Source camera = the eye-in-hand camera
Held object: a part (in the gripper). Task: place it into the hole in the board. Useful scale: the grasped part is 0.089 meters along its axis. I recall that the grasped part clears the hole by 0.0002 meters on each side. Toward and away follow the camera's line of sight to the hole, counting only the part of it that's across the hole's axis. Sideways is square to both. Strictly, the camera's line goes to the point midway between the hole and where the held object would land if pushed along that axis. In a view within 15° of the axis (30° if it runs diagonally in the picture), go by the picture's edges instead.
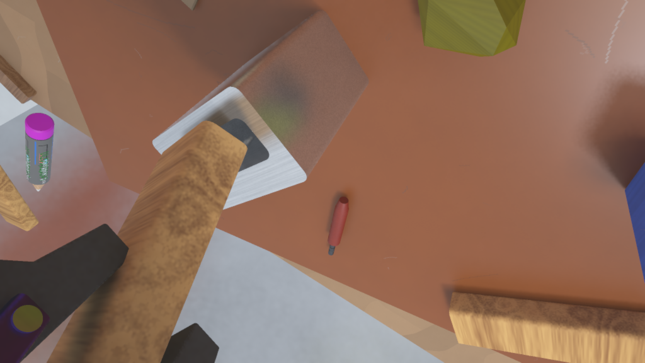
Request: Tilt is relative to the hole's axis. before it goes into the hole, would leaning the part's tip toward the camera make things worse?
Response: yes
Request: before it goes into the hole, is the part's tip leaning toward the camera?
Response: yes
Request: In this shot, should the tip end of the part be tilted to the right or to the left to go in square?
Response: It should be tilted to the right.
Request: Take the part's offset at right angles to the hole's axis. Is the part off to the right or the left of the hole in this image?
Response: The left
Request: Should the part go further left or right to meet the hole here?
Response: right
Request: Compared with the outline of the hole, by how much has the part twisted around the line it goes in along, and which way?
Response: Anticlockwise, 3°.
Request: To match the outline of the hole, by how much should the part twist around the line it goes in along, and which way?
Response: Clockwise, 3°.
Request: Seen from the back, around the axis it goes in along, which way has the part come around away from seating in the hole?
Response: Counterclockwise
